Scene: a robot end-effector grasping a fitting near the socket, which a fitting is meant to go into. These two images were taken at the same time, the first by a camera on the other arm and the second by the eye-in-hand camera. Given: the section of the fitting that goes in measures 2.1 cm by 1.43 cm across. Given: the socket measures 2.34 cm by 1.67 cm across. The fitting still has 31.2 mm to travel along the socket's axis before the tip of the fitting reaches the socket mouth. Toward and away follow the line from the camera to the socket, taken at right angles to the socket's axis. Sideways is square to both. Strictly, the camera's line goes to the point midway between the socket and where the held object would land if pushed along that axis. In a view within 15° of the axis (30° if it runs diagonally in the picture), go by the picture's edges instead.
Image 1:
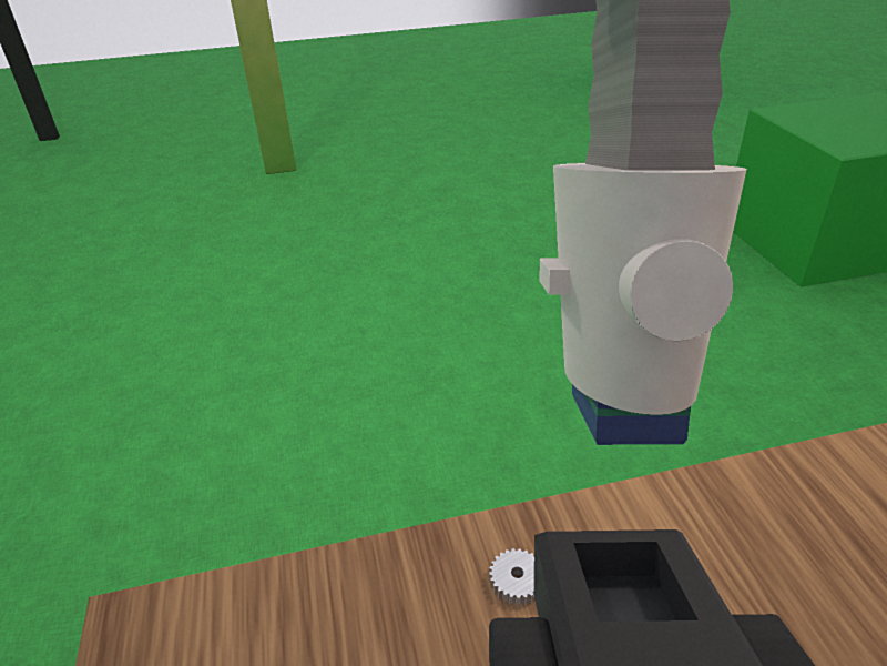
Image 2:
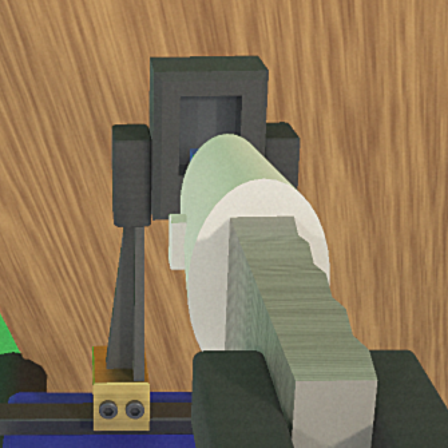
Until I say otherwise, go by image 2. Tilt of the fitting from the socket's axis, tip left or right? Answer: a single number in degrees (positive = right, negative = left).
-1

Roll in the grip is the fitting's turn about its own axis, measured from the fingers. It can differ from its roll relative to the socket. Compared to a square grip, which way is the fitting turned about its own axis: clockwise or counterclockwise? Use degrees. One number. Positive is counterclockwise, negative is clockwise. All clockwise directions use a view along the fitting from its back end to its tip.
0

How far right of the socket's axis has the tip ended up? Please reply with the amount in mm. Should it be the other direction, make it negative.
-2.6

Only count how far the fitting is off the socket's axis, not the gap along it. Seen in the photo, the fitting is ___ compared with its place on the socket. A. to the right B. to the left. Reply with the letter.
B

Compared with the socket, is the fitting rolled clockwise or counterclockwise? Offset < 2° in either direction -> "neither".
neither
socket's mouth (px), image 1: (630, 578)
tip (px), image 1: (624, 419)
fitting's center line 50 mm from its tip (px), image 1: (645, 112)
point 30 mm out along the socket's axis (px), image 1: (639, 426)
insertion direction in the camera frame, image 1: [0.02, 0.96, 0.27]
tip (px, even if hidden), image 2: (218, 187)
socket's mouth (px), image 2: (210, 136)
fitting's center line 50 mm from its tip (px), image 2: (268, 310)
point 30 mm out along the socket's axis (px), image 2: (229, 184)
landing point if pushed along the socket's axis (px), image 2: (199, 136)
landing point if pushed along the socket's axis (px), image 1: (615, 578)

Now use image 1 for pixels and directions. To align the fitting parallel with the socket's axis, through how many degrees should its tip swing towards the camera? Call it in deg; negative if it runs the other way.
0

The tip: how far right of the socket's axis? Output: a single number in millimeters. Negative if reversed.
-2.6
